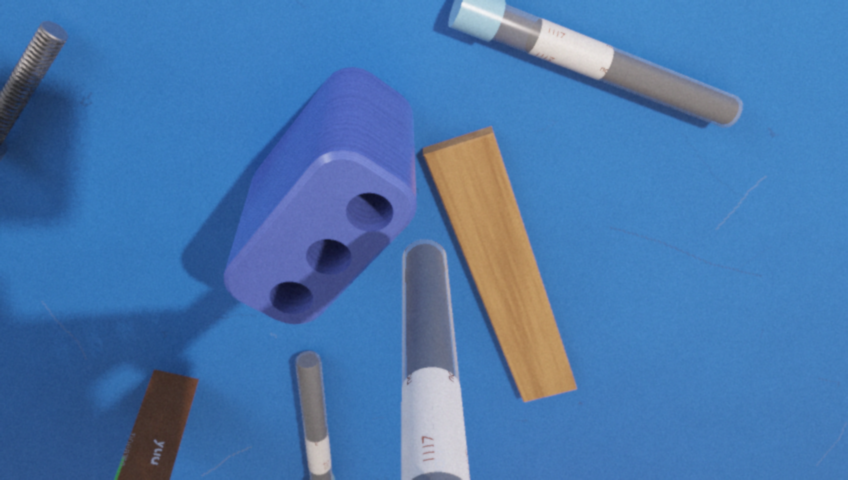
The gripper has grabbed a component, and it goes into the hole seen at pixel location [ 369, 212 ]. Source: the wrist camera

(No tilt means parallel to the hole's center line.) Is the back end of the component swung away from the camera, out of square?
No

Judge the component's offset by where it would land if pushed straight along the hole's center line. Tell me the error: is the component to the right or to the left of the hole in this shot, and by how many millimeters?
To the right, 13.9 millimeters

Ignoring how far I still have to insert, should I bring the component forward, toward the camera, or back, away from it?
I should bring it back.
